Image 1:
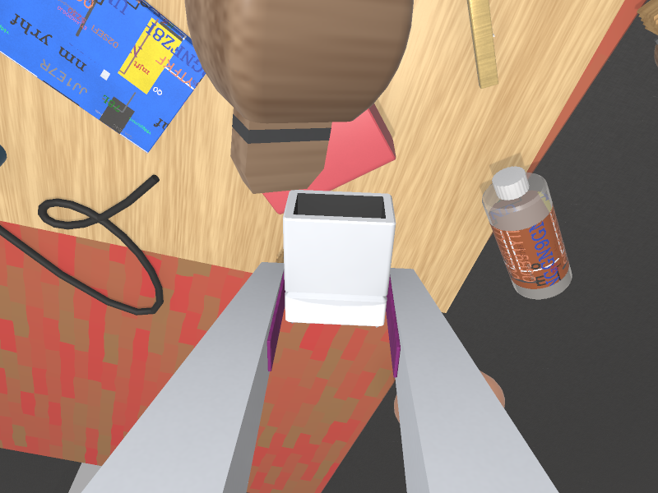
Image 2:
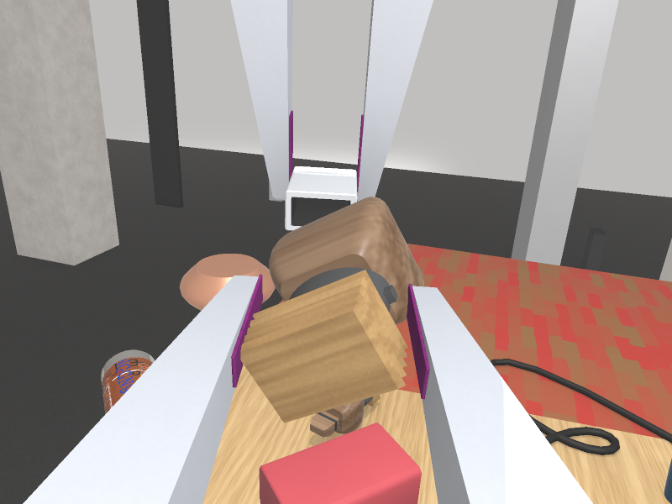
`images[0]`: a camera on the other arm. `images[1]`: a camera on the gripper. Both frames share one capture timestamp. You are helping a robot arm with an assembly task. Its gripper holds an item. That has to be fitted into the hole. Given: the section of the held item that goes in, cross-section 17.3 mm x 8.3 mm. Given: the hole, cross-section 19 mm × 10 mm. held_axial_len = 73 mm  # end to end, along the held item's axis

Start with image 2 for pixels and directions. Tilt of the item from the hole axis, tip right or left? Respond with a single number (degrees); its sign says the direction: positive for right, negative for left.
8
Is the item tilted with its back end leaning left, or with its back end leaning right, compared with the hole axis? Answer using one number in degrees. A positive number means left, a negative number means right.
8
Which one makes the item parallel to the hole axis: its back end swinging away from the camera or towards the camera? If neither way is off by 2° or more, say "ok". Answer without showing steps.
ok
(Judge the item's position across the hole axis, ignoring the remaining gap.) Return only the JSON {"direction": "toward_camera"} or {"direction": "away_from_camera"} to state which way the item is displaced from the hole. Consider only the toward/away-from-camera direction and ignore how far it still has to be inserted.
{"direction": "away_from_camera"}
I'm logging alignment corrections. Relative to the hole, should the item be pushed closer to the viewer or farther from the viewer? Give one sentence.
It should be pushed closer to the viewer.
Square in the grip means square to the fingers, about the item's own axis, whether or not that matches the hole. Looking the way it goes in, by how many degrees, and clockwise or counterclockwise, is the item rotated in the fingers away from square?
It's rotated 31° counterclockwise away from square.
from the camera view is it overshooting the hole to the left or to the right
to the right
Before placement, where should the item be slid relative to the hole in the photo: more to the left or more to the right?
It should be slid more to the left.
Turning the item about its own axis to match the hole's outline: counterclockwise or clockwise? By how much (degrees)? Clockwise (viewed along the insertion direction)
31° clockwise
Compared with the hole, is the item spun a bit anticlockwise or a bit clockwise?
anticlockwise
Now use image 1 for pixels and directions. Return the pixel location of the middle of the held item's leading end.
(275, 184)
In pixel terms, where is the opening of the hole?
(339, 205)
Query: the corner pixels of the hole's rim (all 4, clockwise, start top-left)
(297, 192), (383, 196), (385, 218), (293, 214)
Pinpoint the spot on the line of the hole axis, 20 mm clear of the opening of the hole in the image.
(344, 112)
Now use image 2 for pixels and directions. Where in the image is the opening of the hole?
(320, 213)
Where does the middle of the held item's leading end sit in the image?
(363, 222)
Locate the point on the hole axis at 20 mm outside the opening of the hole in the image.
(316, 239)
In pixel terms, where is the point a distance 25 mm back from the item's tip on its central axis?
(352, 257)
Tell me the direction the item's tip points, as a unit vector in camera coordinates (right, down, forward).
[0.17, -0.43, 0.89]
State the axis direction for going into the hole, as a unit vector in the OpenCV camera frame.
[0.03, -0.44, 0.90]
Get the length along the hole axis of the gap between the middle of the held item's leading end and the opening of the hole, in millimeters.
4
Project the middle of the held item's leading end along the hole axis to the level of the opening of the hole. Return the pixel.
(363, 218)
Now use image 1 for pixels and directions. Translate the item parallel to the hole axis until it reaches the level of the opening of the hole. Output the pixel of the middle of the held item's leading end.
(275, 200)
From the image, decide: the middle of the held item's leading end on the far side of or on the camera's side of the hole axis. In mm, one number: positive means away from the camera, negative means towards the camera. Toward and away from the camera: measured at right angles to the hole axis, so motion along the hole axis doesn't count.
2
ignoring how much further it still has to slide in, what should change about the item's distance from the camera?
make it closer
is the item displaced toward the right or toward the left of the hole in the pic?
toward the left
